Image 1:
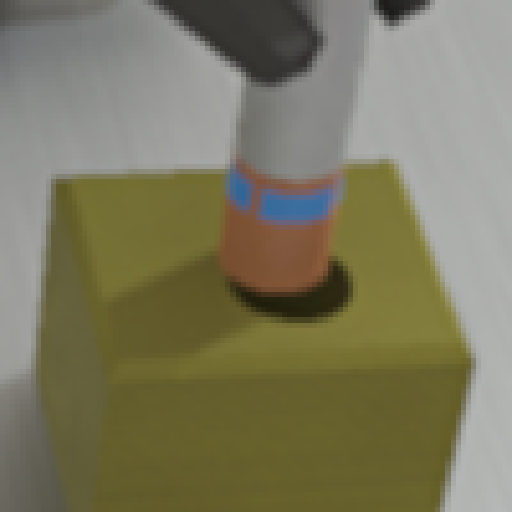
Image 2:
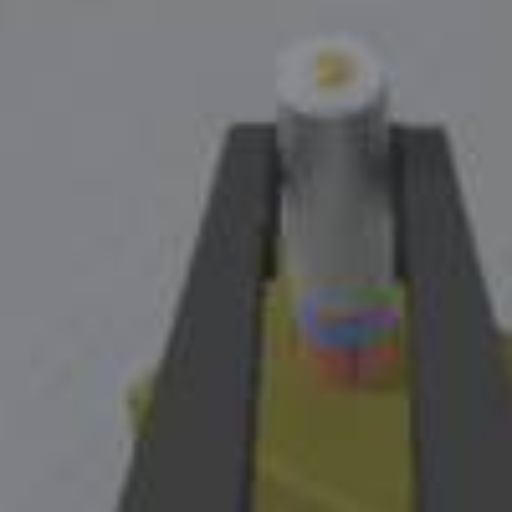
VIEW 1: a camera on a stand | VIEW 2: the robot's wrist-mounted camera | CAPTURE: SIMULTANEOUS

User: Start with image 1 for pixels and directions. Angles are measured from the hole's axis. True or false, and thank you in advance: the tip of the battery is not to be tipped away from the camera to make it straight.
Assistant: False
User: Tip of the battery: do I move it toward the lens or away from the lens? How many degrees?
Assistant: Away from the lens, 3°
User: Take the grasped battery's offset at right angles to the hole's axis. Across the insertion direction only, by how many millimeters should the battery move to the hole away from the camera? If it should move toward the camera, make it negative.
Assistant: -2 mm
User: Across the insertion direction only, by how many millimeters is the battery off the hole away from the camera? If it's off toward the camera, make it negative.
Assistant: +2 mm
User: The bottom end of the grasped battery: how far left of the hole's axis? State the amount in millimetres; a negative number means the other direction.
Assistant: 2
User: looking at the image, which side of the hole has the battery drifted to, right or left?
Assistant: left
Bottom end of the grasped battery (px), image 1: (271,262)
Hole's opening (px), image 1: (290,282)
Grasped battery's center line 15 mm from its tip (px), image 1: (292,131)
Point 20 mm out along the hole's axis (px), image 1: (319,112)
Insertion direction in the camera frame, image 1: [-0.01, 0.72, 0.70]
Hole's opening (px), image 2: (345,334)
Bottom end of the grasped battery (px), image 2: (345,349)
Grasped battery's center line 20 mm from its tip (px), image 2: (339,235)
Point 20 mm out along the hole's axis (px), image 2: (347,215)
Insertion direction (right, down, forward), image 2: [0.00, 0.82, 0.58]
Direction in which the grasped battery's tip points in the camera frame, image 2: [0.04, 0.80, 0.60]
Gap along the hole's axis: 1 mm
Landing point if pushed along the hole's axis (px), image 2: (345,353)
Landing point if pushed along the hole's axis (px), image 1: (270,268)
